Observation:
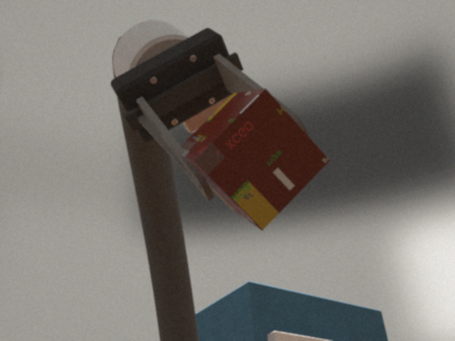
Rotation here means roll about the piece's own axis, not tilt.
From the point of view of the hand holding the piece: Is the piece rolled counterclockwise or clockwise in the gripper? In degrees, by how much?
Clockwise, 14.7°
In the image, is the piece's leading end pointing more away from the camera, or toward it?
Toward
